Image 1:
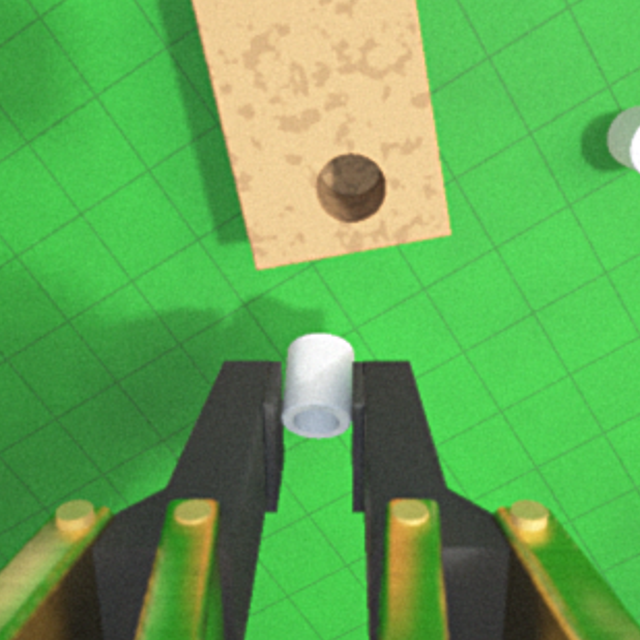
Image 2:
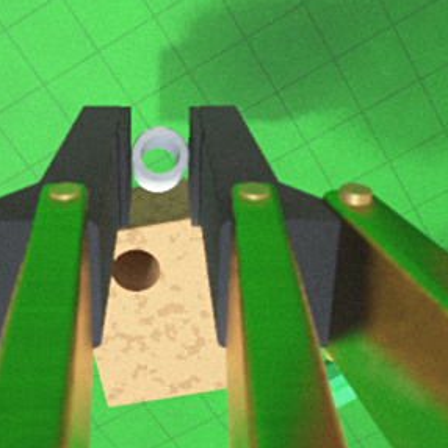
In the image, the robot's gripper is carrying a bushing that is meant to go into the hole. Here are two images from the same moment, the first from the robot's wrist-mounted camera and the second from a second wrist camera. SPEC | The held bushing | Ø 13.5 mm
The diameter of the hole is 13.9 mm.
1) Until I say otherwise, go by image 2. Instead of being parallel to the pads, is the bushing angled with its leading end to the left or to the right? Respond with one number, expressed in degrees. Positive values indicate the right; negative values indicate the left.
-2

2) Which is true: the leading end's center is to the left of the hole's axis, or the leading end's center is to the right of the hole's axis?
right

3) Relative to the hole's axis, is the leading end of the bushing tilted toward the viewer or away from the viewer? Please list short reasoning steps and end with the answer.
Leading end at [158, 165]
10 mm back along its center line: [159, 158]
If it were straight, that would be at [158, 181]
The difference has a component of 20.0 px toward the viewer
At about 3.81 px/mm, that's 20.0 / 3.81 = 5.2 mm
Its back end leans asin(5.2 / 10) = 31° that way, so its leading end points away from the viewer
=> away

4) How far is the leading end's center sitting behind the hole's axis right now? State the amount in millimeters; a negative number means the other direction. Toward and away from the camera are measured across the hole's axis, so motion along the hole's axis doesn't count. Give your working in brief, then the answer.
Leading end at [158, 165], hole at [136, 270]
Gap along the axis ≈ 3.7 mm
Pushed straight in, it lands at [158, 160]
Its miss has a component of 111.4 px toward the viewer
Scale that way ≈ 3.29 px/mm
Offset = 111.4 / 3.29 = 33.9 mm
=> -33.9

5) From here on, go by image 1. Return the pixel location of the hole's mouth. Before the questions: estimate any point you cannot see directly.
[351, 188]

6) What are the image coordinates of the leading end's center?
[320, 353]

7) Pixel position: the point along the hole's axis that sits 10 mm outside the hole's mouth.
[351, 199]

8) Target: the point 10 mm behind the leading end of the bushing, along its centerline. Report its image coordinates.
[318, 395]

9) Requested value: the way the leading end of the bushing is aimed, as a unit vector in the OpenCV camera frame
[0.04, -0.78, 0.63]

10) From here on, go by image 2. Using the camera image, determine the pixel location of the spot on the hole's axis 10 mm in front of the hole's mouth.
[134, 291]

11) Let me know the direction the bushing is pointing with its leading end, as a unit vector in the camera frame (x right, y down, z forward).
[-0.06, 0.24, 0.97]

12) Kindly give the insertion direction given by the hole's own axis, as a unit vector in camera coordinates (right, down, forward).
[-0.02, -0.31, 0.95]

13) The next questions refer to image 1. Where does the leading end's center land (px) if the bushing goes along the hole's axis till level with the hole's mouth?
[321, 346]

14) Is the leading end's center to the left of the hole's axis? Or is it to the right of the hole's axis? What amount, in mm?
left, 4.8 mm

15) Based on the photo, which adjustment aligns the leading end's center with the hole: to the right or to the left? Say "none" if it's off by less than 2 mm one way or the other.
right
